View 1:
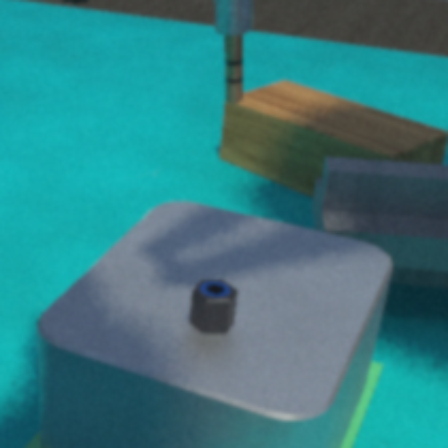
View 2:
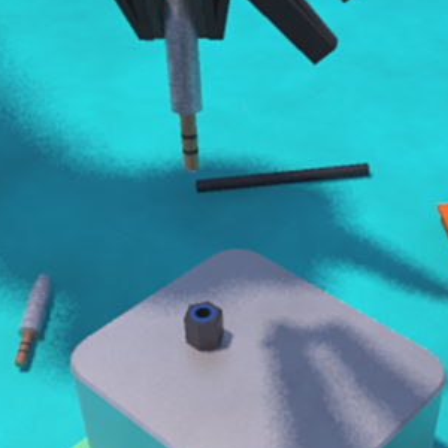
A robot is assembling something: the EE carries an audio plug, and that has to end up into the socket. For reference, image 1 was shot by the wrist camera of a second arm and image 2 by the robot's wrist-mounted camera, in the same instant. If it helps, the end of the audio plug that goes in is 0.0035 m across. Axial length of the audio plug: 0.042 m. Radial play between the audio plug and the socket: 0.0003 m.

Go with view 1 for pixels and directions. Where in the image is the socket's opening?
(215, 289)
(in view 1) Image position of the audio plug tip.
(234, 101)
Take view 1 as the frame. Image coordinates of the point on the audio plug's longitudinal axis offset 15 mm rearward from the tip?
(233, 24)
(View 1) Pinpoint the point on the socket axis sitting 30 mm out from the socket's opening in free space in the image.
(227, 163)
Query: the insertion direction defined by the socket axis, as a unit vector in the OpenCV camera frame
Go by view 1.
[-0.01, 0.86, 0.51]
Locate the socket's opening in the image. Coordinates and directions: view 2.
(203, 313)
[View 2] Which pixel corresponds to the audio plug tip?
(191, 169)
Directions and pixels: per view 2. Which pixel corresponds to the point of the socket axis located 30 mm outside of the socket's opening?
(195, 217)
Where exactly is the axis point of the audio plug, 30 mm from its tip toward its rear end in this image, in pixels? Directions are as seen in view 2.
(180, 32)
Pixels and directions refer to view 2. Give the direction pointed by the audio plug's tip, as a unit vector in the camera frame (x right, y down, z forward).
[0.01, 0.81, 0.58]
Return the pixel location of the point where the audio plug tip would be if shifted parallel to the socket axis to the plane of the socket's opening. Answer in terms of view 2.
(202, 313)
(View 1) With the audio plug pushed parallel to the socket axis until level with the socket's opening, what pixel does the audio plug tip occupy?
(215, 289)
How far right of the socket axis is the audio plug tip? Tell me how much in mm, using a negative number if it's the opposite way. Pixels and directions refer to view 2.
-0.1
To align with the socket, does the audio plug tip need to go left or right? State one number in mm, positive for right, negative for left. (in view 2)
0.1
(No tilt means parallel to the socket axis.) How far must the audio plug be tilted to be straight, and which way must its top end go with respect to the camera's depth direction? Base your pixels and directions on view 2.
7 degrees, top end toward the camera
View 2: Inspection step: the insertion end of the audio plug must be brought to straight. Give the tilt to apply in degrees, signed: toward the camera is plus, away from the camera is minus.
-7°
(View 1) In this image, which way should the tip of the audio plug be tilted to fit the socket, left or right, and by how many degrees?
Left, 6 degrees
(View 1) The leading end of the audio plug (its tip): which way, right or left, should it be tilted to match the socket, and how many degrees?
Left, 6°
